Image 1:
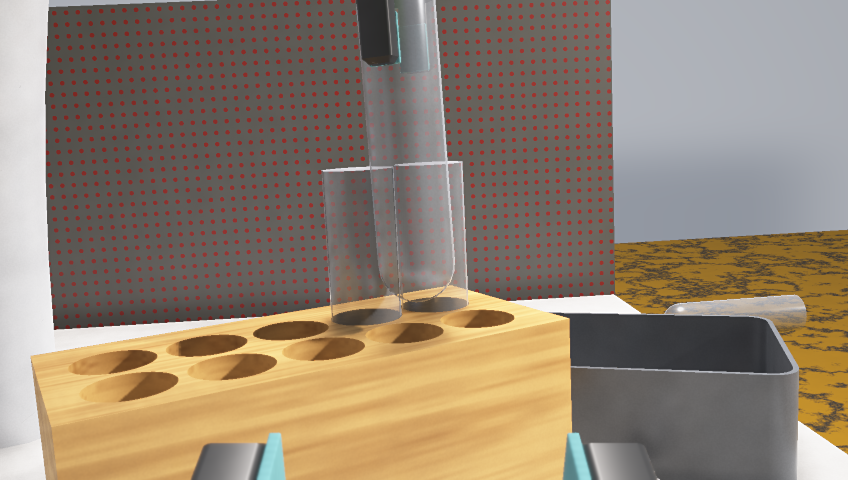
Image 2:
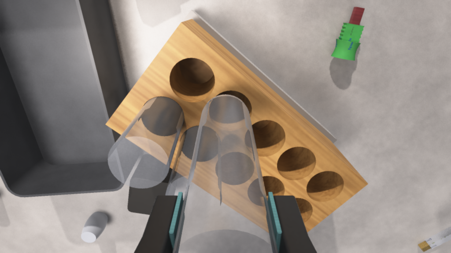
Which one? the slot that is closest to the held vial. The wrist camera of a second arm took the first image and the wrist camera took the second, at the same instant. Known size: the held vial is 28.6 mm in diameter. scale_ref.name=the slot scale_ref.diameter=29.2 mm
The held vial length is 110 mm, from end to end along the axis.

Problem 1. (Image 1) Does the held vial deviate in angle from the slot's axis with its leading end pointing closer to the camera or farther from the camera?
closer

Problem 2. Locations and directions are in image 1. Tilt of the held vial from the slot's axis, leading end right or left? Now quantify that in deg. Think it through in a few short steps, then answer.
Leading end at (419, 300)
50 mm back along its center line: (408, 166)
If it were straight, that would be at (412, 166)
The difference has a component of 3.8 px left
At about 2.73 px/mm, that's 3.8 / 2.73 = 1.4 mm
Its back end leans asin(1.4 / 50) = 2° that way, so its leading end points right
So: 2 degrees right

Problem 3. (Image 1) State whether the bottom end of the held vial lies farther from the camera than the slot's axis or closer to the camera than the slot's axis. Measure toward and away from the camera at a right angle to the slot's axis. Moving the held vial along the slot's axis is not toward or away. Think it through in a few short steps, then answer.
Image 1: leading end at (419, 300), slot at (404, 332)
Image 2: leading end at (225, 109), slot at (230, 111)
Let g be the gap along the axis, d the offset away from image 1's camera, and s the offset to the right in image 1
s ≈ 6.2 mm
In image 1 it looks 11.5 mm out along the axis: 0.97 g + 0.26 d = 11.5
In image 2 it looks -3.0 mm across the axis (right is positive): -0.97 d - 0.23 s = -3.0
Solving: g = 11.4 mm, d = 1.6 mm
So: farther
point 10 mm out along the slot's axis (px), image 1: (403, 306)
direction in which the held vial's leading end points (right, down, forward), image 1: [0.08, 0.99, 0.10]
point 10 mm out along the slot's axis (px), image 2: (231, 116)
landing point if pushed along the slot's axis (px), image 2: (225, 104)
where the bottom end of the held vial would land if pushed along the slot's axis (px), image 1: (421, 330)
